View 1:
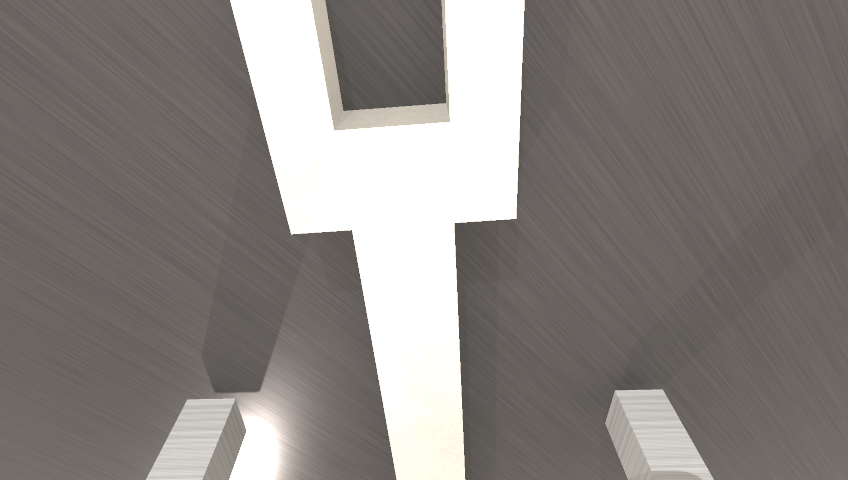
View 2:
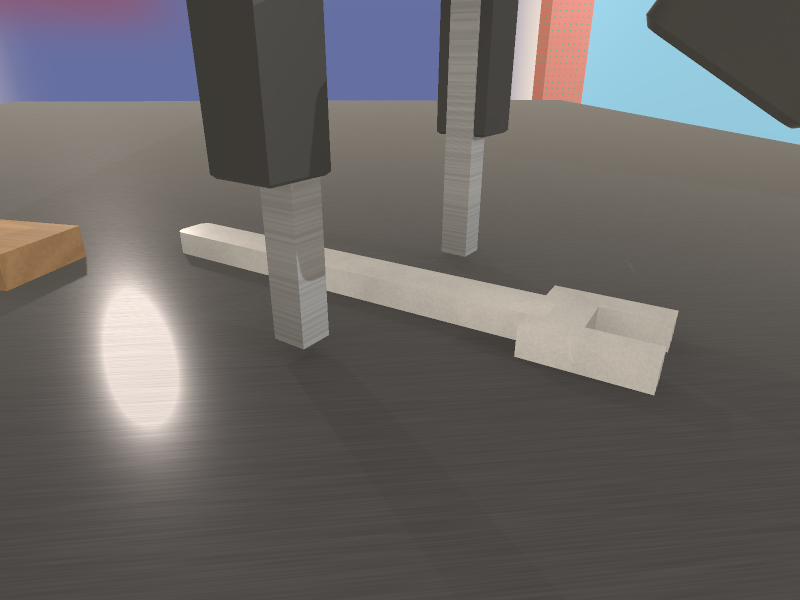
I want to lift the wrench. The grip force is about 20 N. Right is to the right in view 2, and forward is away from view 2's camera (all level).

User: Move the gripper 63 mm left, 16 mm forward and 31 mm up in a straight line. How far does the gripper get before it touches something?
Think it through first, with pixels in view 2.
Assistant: Path of the gripper's tip: [395, 287] to [221, 189]
Height above the table: 4 mm to 35 mm
Nothing is in the way.
Answer: All the way
